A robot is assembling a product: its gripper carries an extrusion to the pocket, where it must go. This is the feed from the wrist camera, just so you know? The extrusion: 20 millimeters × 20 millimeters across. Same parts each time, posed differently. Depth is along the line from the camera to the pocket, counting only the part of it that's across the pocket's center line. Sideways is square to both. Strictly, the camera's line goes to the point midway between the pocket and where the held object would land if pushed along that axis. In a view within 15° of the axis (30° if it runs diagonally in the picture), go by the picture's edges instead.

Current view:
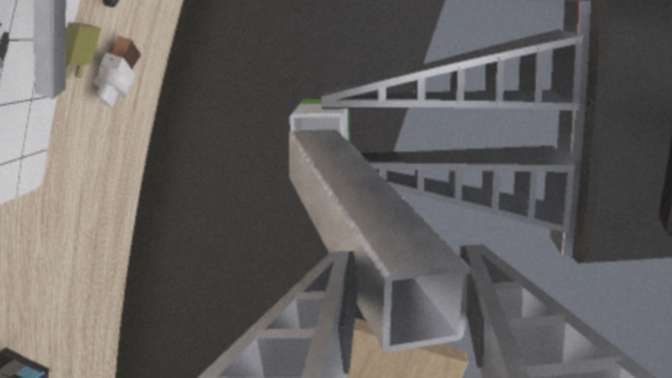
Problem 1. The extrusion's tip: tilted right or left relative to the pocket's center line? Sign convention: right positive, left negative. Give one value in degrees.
-17
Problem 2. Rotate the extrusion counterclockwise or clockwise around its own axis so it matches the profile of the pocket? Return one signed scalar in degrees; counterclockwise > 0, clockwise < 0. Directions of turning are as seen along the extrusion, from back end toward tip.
3
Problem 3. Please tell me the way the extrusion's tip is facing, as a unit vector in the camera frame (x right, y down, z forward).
[-0.36, -0.33, 0.87]

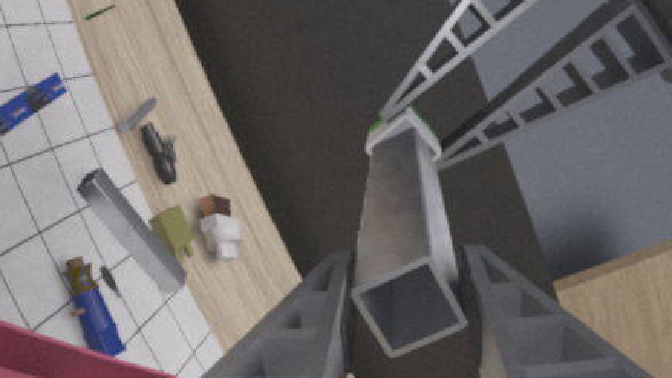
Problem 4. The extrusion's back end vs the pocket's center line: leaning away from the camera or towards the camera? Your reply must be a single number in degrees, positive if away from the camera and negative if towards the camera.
0
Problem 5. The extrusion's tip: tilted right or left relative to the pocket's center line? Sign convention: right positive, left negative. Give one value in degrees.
0
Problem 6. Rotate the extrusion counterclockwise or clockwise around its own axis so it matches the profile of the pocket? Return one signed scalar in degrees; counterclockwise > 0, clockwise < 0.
14
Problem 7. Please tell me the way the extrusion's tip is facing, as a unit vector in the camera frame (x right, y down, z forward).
[-0.04, -0.32, 0.95]

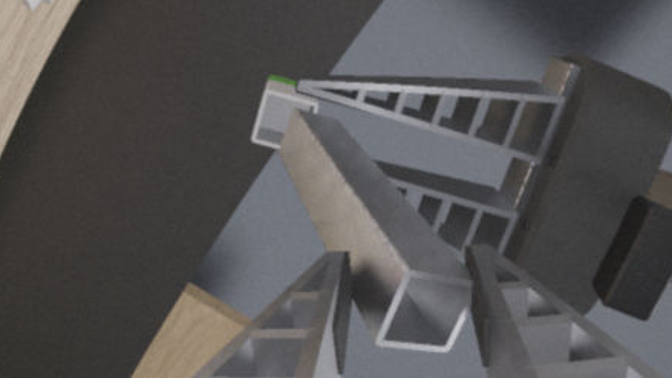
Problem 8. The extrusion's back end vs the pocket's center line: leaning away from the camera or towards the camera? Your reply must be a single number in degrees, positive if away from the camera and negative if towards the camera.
2
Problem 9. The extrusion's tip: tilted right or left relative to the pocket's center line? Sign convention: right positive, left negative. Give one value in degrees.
-11
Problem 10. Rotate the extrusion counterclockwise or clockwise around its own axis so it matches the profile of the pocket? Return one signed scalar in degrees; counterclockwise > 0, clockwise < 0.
3
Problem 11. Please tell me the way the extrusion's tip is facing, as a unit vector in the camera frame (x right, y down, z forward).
[-0.38, -0.39, 0.84]

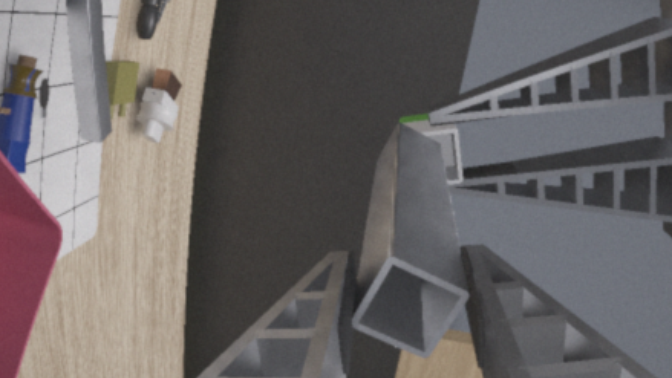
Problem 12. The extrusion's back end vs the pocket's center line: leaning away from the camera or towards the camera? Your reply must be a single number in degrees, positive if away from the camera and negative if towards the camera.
0
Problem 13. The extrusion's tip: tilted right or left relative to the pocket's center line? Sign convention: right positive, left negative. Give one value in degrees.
1
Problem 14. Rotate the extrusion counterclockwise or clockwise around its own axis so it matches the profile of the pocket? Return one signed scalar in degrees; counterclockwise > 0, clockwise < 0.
35
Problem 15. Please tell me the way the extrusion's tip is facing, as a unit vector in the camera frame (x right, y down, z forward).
[-0.02, -0.33, 0.94]

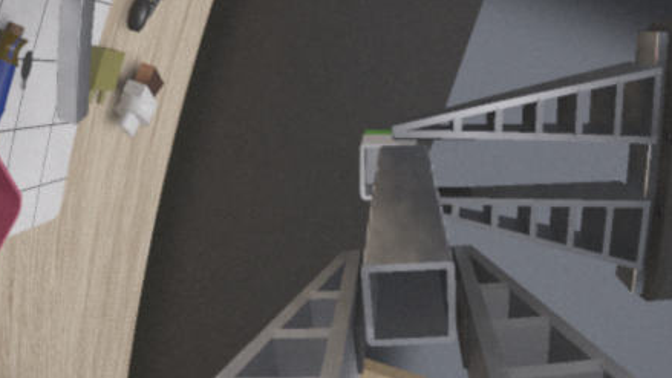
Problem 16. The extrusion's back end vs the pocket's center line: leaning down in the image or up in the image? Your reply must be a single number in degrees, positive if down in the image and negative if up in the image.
1
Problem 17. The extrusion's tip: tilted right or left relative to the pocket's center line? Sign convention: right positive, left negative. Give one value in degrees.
0
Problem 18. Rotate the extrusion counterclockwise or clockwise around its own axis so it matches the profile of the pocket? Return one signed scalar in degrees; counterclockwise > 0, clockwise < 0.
-3
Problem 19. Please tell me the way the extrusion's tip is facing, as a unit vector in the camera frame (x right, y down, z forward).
[-0.04, -0.27, 0.96]

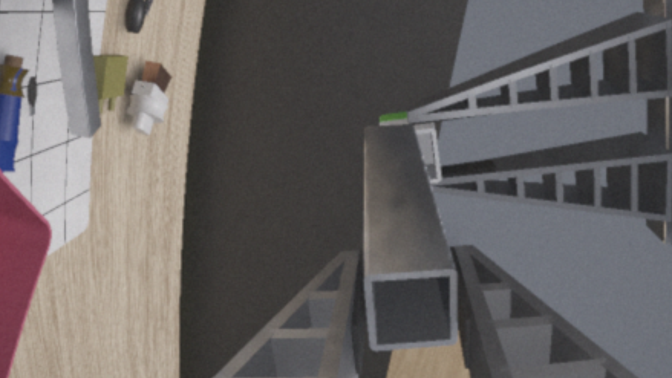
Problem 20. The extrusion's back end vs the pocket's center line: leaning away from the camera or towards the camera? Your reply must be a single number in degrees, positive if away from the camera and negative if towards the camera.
0
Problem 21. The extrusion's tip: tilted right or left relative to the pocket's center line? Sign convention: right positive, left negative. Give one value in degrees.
-2
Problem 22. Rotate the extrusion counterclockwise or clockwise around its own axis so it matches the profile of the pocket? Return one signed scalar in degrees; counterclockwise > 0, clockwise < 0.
5
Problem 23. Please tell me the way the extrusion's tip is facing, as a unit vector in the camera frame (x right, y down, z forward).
[-0.09, -0.35, 0.93]

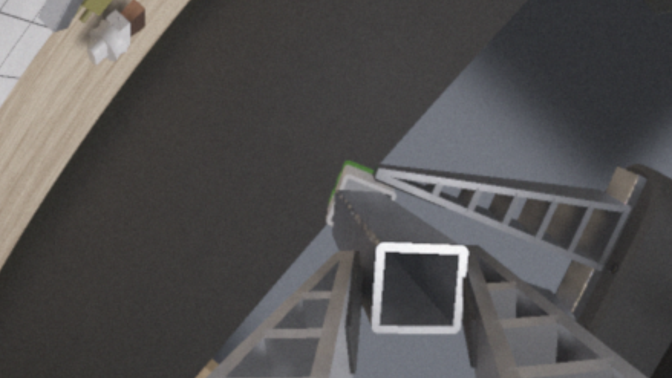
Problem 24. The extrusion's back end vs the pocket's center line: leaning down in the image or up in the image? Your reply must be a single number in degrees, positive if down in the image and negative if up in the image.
-7
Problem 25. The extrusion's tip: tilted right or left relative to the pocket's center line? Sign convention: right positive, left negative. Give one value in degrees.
-5
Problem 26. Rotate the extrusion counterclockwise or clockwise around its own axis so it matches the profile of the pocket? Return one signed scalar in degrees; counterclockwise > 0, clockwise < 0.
-18
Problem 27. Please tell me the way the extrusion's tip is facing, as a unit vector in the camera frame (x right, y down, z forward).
[-0.21, -0.09, 0.97]
